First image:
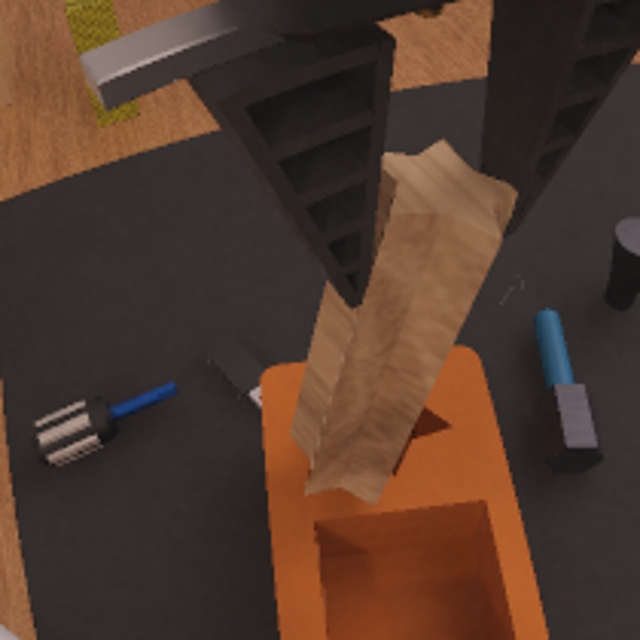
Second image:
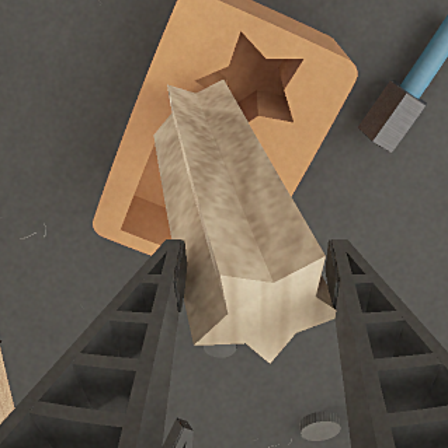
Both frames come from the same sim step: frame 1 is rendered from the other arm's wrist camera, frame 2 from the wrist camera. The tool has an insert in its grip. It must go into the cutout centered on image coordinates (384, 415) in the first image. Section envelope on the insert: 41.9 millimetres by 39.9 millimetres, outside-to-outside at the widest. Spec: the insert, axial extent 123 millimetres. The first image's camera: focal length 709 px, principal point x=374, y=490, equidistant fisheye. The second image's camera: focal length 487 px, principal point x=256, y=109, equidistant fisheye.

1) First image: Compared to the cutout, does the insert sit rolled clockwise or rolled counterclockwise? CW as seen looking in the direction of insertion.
counterclockwise
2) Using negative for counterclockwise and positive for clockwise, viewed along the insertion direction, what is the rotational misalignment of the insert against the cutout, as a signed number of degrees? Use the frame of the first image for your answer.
-25°
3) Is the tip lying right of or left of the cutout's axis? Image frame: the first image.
left
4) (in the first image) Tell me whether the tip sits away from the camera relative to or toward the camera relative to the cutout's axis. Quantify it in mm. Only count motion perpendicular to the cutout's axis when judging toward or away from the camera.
24.0 mm toward
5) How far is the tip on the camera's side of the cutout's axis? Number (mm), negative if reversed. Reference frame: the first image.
24.0
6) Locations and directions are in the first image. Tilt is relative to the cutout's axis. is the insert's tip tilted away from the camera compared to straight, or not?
no
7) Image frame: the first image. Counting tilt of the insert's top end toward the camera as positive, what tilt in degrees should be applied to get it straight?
4°
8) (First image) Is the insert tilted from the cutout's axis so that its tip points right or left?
left
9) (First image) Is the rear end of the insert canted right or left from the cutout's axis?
right
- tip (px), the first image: x=343, y=459
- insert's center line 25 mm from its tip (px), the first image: x=357, y=419
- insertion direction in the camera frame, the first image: [-0.01, 0.45, 0.89]
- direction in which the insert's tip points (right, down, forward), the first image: [-0.23, 0.50, 0.84]
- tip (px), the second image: x=197, y=117
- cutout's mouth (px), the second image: x=252, y=86
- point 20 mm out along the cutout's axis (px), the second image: x=253, y=101
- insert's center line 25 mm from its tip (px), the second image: x=205, y=141
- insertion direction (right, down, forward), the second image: [-0.03, -0.36, 0.93]
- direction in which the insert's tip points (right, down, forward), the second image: [-0.26, -0.40, 0.88]
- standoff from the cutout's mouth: 8.2 mm
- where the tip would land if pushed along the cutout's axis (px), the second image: x=198, y=111
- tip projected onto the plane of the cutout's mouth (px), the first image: x=344, y=469
